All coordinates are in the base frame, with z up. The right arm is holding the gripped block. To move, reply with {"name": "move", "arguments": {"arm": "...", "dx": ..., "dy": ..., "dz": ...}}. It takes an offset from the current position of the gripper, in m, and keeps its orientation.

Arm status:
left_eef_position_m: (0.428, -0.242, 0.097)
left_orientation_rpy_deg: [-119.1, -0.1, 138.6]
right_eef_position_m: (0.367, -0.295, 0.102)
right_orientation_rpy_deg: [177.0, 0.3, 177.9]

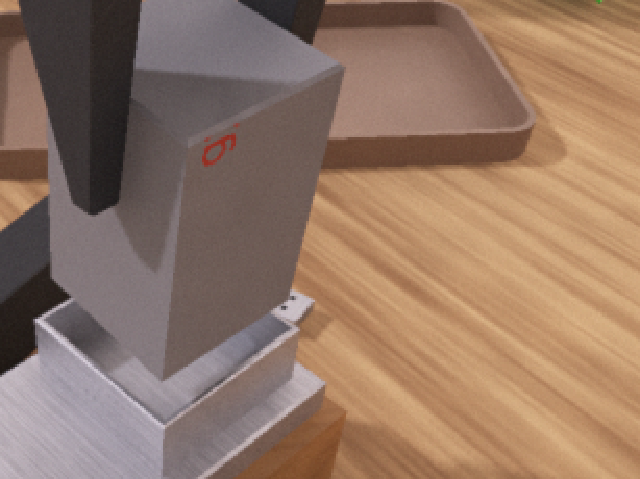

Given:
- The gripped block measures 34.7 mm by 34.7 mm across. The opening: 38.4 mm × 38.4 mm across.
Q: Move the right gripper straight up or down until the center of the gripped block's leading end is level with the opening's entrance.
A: {"name": "move", "arguments": {"arm": "right", "dx": 0.000, "dy": 0.000, "dz": -0.012}}
